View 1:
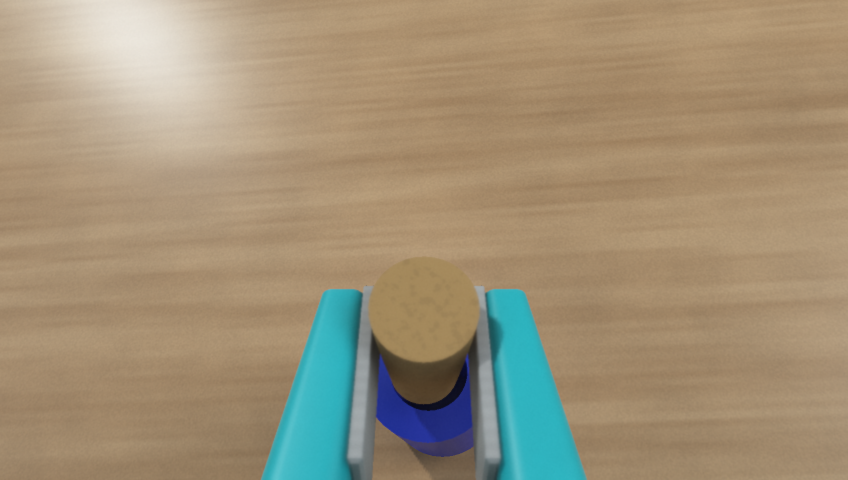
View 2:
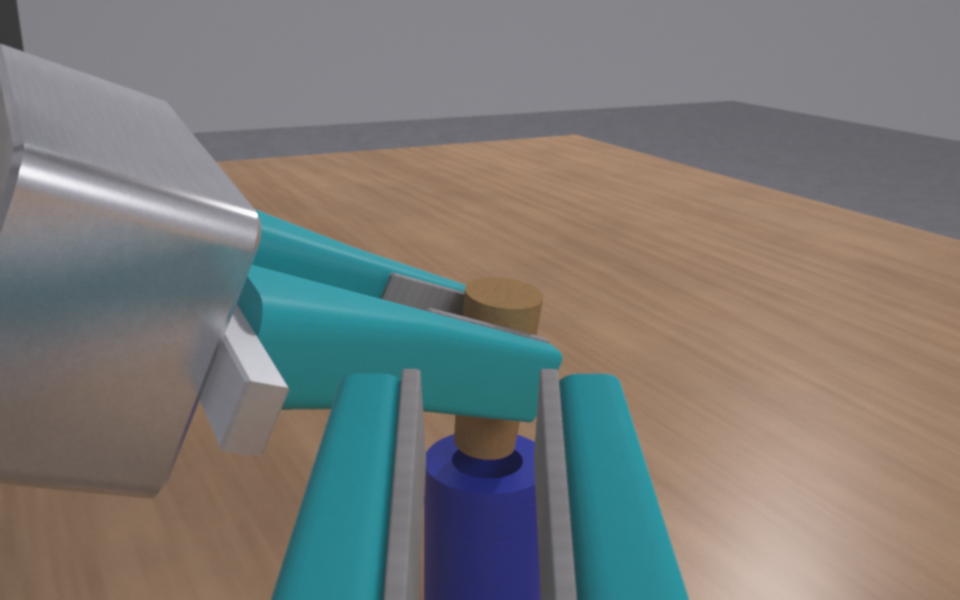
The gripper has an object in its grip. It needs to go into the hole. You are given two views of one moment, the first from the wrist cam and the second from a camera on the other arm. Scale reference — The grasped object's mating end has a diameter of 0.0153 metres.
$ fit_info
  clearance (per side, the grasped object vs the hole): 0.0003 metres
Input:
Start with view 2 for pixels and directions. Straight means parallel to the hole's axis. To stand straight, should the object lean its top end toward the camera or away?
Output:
away

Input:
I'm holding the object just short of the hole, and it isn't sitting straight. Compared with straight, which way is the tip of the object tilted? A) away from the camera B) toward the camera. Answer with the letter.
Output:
A

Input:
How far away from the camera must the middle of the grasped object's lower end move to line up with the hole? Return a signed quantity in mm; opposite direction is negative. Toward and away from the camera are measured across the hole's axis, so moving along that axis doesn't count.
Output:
-0.3

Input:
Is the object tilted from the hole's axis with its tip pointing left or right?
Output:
left

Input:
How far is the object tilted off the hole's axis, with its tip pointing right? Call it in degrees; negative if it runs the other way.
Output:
-5.1
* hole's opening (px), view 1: (428, 370)
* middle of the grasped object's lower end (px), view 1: (423, 369)
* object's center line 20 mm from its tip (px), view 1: (423, 339)
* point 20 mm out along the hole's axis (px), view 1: (418, 348)
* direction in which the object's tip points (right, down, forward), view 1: [0.00, 0.44, 0.90]
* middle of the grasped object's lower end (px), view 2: (484, 442)
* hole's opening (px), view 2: (487, 459)
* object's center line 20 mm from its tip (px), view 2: (495, 362)
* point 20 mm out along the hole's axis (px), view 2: (489, 377)
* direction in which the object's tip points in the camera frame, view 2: [-0.11, 0.91, 0.39]
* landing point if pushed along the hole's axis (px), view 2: (483, 459)
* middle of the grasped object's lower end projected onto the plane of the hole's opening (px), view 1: (425, 373)
